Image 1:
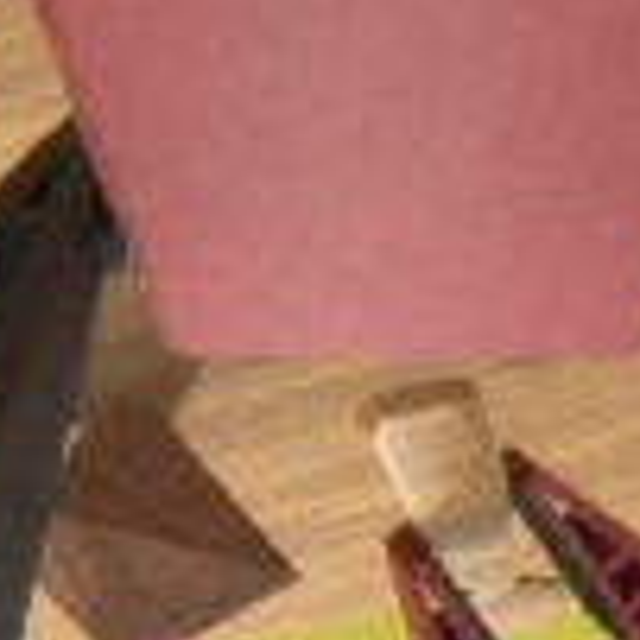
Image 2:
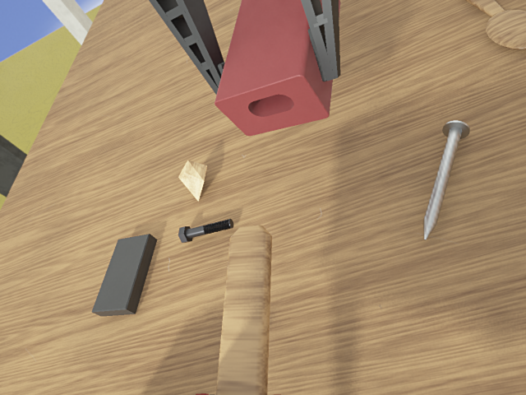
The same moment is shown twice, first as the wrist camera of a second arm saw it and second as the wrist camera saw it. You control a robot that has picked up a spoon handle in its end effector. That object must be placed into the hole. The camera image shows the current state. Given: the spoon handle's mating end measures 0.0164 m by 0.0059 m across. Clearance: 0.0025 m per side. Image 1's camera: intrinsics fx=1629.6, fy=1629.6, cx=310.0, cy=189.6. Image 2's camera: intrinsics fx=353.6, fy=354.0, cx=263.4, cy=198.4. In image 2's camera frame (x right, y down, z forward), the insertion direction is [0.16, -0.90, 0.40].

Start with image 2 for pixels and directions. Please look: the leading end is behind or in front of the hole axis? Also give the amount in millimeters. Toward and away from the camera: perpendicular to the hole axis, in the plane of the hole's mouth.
behind, 1.9 mm
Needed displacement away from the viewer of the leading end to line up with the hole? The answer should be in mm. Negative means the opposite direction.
-1.9
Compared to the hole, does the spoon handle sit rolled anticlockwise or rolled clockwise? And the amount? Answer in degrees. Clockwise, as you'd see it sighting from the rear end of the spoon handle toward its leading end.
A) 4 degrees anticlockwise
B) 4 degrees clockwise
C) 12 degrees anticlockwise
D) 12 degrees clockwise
D
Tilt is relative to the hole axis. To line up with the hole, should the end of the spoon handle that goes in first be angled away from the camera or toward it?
toward
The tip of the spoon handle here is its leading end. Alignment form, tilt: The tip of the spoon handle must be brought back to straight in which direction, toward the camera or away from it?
The tip must be brought back 5° toward the camera.
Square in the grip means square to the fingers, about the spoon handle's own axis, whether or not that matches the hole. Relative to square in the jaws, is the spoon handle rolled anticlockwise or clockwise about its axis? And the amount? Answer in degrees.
anticlockwise, 23 degrees
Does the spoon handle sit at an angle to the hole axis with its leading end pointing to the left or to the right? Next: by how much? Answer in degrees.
left, 6 degrees
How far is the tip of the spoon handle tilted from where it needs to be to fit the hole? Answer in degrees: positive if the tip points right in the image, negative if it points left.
-6°
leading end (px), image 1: (413, 398)
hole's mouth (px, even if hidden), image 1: (418, 242)
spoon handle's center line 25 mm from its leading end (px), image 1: (437, 452)
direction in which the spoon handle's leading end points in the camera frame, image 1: [-0.19, -0.42, -0.89]
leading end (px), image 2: (251, 227)
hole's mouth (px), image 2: (270, 106)
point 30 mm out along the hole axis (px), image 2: (259, 166)
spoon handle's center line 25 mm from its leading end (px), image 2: (247, 295)
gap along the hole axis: 55.3 mm
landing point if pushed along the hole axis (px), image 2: (272, 109)
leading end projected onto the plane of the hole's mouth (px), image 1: (416, 220)
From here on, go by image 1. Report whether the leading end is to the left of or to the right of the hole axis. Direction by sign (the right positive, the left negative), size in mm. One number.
-0.2
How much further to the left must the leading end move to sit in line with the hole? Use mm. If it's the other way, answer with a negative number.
-0.2
